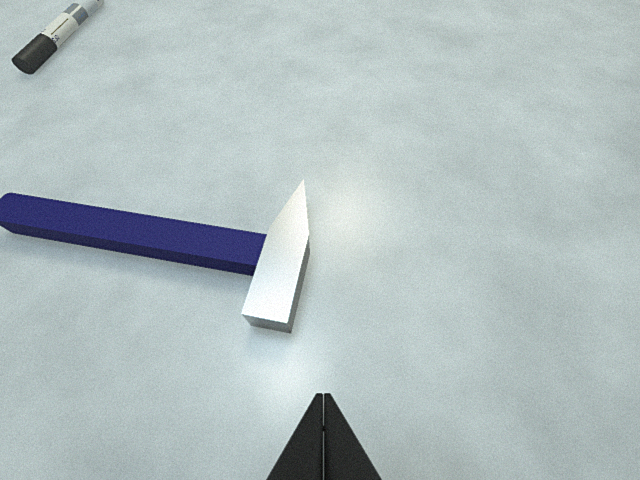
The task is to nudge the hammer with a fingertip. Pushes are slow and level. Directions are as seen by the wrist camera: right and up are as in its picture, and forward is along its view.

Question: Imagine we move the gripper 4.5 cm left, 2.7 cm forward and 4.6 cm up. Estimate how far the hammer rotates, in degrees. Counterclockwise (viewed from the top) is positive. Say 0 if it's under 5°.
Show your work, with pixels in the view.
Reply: The push goes from (323, 404) to (241, 294).
In the view, it goes mostly up.
The center of mass is at (265, 259).
The push's line passes left of the center of mass.
Pushing up, left of the center of mass, turns it clockwise.
Answer: -16

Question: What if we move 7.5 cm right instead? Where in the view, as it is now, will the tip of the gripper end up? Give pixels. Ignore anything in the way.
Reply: (483, 404)
